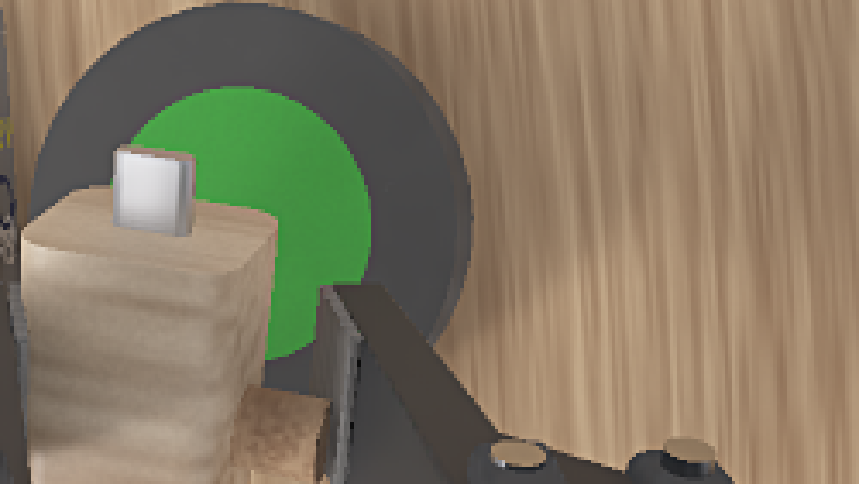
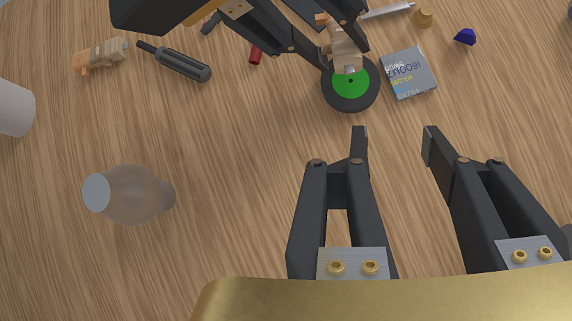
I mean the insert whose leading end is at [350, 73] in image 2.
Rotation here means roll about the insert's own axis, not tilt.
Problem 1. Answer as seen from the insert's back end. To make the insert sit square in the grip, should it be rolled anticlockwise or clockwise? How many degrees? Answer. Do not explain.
clockwise, 27 degrees
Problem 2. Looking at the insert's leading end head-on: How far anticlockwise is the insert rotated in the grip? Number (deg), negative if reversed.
-27
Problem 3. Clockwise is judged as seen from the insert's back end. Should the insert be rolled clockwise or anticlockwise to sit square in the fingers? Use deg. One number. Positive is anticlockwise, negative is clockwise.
-27
